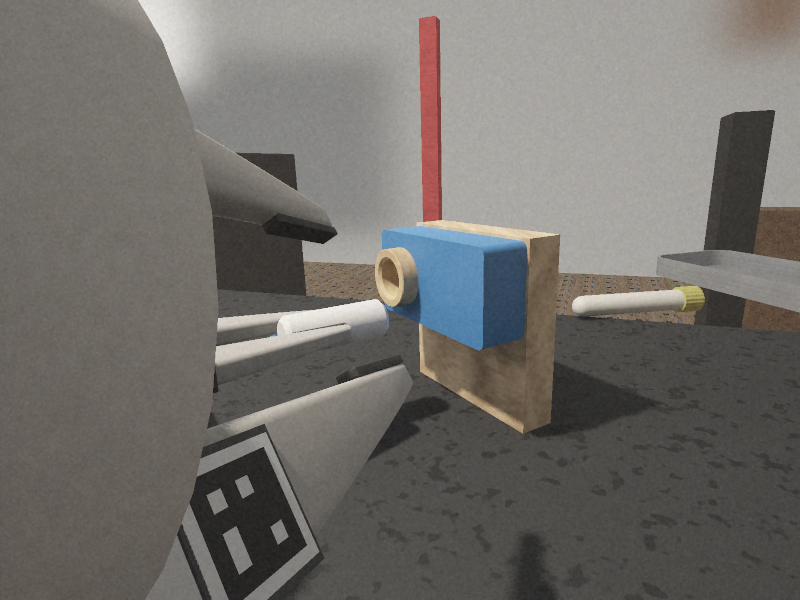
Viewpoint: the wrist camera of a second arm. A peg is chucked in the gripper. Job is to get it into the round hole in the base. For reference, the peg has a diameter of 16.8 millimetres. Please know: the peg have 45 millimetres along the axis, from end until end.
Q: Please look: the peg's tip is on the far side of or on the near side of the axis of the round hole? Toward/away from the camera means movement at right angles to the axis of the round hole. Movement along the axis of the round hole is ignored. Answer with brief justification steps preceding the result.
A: Tip at (382, 317), round hole at (388, 278)
Gap along the axis ≈ 9.6 mm
Pushed straight in, it lands at (400, 313)
Its miss has a component of 6.0 px to the near side
Scale that way ≈ 1.03 px/mm
Offset = 6.0 / 1.03 = 5.8 mm
Answer: near side
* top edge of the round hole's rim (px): (384, 260)
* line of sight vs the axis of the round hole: 62 degrees
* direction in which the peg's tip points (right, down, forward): [0.86, -0.16, 0.49]
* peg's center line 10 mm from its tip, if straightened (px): (361, 321)
